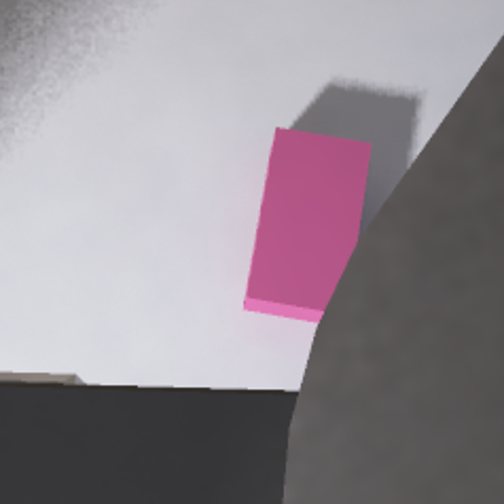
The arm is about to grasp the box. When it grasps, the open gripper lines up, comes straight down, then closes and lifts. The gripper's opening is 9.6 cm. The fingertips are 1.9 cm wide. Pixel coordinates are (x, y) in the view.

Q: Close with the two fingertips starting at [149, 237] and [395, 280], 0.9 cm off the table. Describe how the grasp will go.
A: It's held firmly, and lifts cleanly.
